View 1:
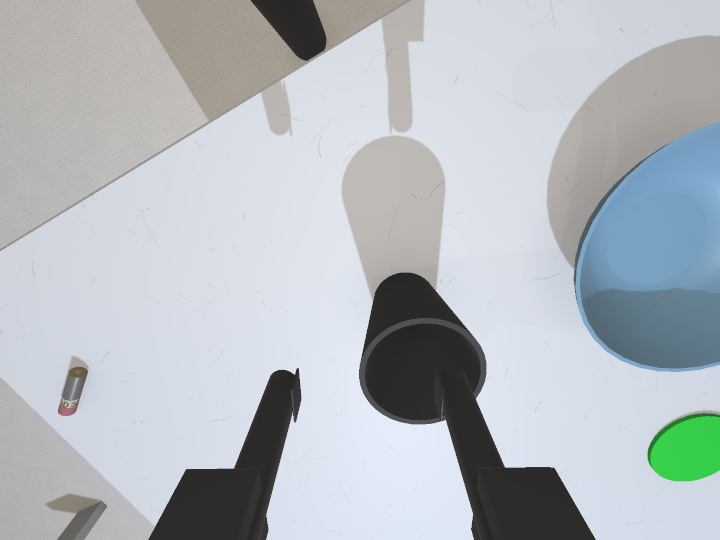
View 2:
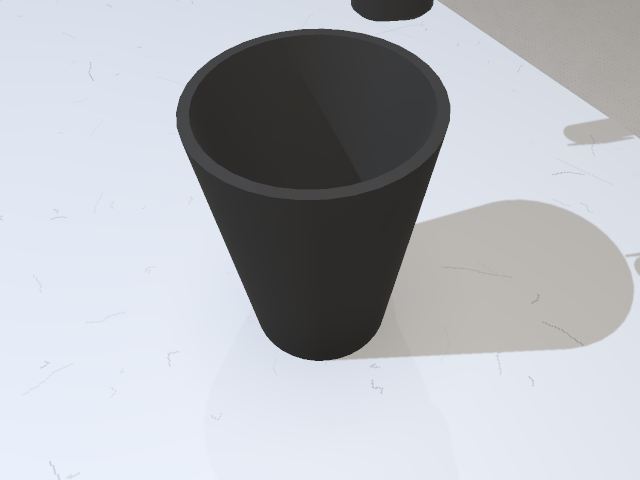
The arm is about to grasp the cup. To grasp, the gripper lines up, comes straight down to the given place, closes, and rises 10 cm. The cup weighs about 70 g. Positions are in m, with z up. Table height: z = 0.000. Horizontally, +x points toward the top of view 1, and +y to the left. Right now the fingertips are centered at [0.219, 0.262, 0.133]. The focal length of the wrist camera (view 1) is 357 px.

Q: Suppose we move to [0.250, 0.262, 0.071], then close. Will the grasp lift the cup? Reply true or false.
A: false
